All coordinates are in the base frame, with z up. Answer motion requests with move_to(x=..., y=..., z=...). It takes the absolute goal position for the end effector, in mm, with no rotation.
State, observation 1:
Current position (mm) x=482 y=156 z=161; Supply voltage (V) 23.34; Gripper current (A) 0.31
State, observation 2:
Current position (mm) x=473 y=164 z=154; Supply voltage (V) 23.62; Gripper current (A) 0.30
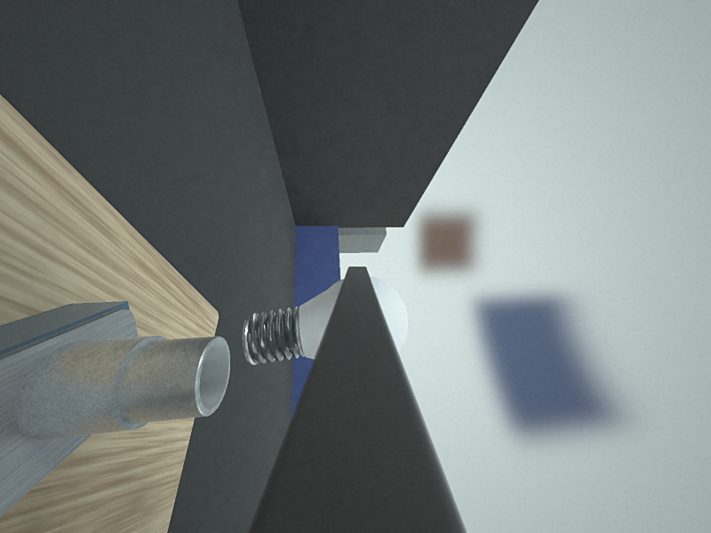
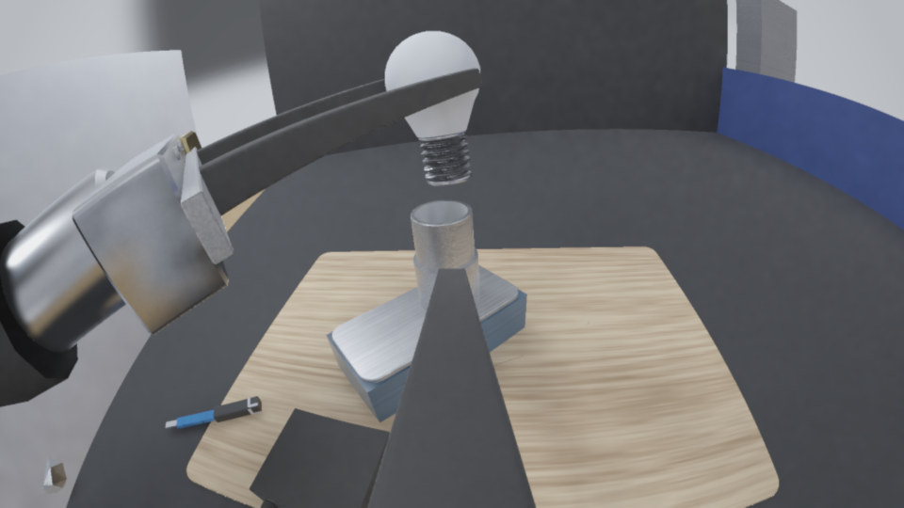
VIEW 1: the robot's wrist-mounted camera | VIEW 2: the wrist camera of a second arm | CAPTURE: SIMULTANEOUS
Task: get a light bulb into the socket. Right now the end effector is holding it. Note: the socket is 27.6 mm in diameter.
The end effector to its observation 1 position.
move_to(x=482, y=156, z=161)
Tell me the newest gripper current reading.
0.30 A
